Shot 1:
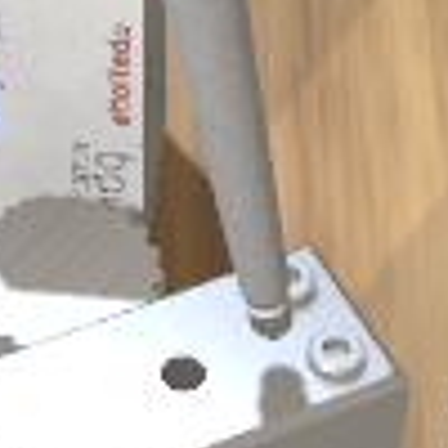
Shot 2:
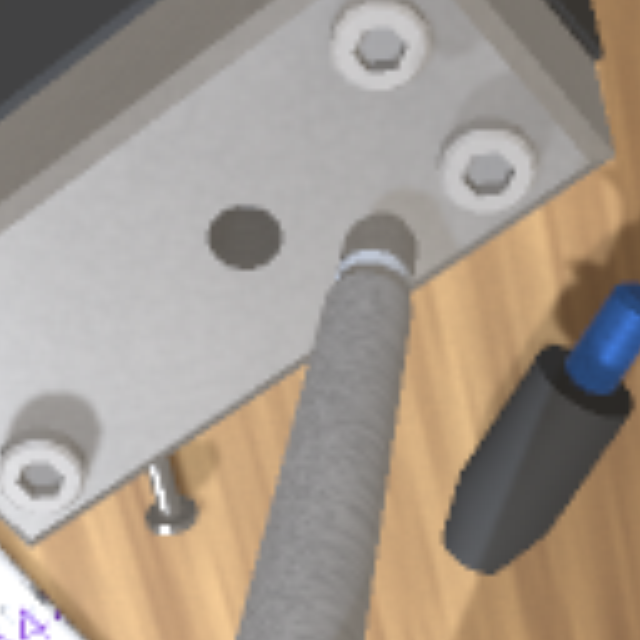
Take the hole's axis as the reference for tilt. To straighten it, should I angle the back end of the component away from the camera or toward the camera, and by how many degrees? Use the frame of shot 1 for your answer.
Away from the camera, 4.5 degrees
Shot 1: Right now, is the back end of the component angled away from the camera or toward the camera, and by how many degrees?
Toward the camera, 4.5 degrees
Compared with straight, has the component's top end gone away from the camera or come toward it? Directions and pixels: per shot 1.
Toward
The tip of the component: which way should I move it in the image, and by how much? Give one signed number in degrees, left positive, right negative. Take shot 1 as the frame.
9.5°
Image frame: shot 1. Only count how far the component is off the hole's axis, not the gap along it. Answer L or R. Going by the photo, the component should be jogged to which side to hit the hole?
L
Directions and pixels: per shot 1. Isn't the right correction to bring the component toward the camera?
Yes
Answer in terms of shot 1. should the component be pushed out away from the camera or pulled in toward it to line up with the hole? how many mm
pulled in toward the camera, 1.9 mm
